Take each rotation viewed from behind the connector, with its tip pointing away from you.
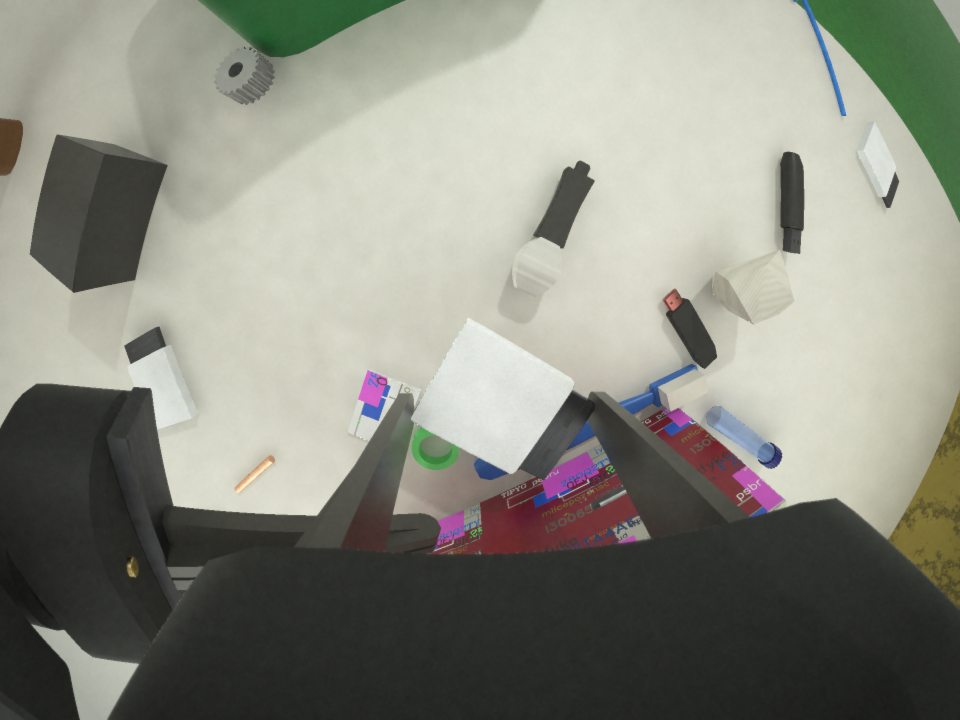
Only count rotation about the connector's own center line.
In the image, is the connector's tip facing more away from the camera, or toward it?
away
